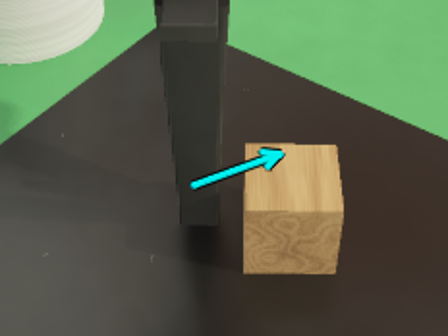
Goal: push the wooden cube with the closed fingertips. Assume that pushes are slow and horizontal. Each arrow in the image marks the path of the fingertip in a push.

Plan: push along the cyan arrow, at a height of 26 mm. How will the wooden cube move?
It slides, and turns clockwise by about 35° (seen from above).
